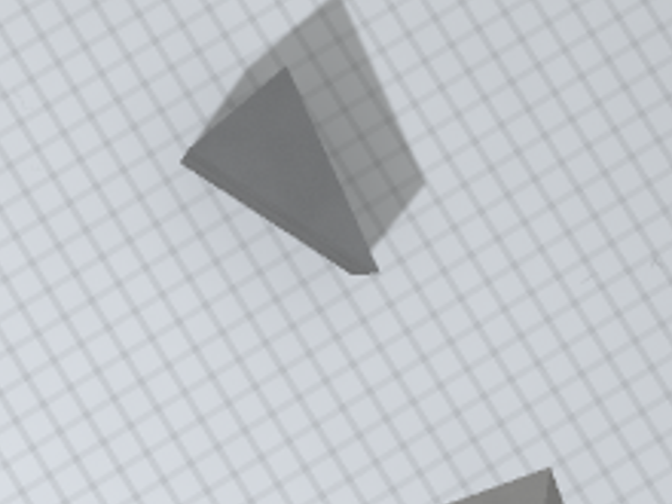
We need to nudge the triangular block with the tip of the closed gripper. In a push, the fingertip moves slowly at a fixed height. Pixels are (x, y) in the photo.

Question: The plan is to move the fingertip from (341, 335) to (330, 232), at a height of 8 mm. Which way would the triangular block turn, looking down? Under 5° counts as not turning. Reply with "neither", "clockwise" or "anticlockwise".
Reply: anticlockwise
